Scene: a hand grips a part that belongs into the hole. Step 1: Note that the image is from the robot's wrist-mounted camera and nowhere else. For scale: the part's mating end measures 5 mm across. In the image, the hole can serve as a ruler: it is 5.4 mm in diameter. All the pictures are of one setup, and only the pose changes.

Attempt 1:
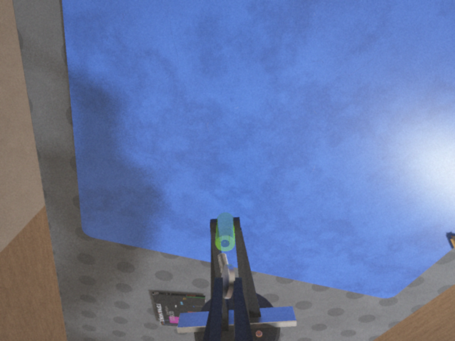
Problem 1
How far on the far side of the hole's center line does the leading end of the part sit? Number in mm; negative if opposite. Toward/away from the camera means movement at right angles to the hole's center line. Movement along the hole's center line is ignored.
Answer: 4
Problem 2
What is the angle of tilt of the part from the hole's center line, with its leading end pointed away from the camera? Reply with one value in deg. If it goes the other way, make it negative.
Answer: -8.8
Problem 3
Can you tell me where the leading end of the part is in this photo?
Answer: (221, 255)
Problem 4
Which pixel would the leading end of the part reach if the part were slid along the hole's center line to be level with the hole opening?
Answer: (222, 248)

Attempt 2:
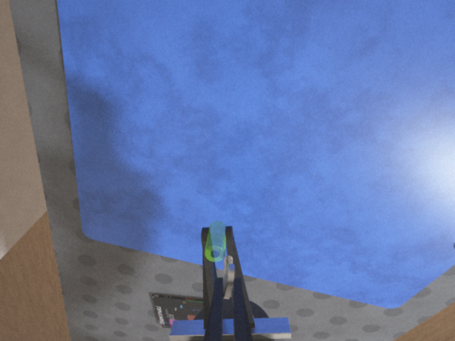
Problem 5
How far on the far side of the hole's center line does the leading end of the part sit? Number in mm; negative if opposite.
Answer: 2
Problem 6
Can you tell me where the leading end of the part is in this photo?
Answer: (228, 258)
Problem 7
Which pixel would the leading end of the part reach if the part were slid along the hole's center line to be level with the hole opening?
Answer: (228, 258)

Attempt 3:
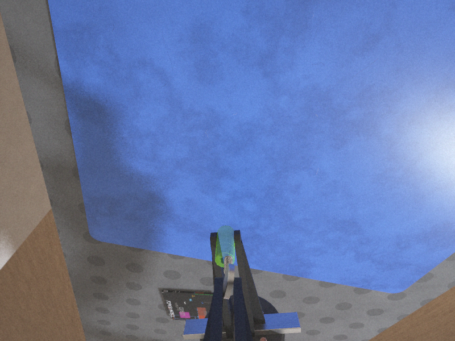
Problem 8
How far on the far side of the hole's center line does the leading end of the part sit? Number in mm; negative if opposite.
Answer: -3
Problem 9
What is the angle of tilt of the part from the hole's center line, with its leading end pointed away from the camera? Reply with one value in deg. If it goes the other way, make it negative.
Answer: 2.9
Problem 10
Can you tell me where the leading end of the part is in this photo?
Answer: (228, 258)
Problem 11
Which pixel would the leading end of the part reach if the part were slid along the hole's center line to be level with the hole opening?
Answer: (228, 256)
